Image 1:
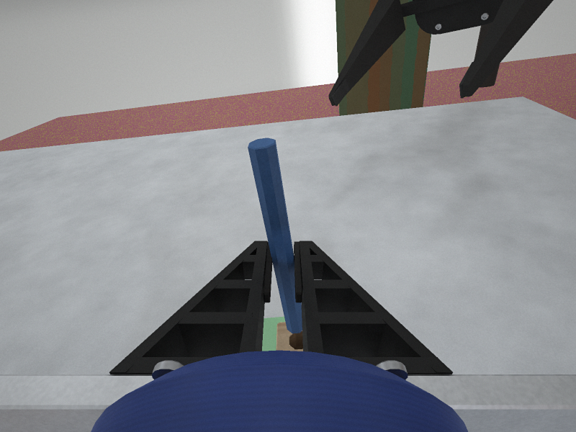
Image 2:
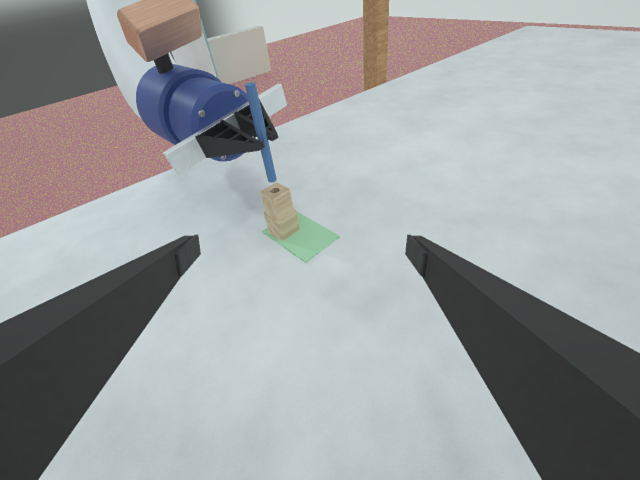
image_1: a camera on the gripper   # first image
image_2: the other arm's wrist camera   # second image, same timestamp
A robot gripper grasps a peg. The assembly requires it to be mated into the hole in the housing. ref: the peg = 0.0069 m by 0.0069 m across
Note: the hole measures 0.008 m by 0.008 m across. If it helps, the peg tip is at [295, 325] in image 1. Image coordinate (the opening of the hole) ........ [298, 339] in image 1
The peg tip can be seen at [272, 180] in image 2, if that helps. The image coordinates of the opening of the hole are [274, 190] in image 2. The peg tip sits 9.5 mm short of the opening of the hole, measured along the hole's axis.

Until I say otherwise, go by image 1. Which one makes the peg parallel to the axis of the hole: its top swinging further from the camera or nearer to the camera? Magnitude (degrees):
0°
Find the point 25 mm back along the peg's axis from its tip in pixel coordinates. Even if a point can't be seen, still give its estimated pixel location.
[287, 281]
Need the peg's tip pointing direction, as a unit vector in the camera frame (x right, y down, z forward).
[0.13, 0.82, 0.55]
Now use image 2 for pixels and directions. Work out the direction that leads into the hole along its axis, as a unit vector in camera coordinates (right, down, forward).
[0.12, 0.74, 0.67]
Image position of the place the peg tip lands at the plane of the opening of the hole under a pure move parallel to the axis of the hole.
[274, 190]
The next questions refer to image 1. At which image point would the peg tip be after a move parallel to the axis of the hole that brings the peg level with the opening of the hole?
[298, 340]
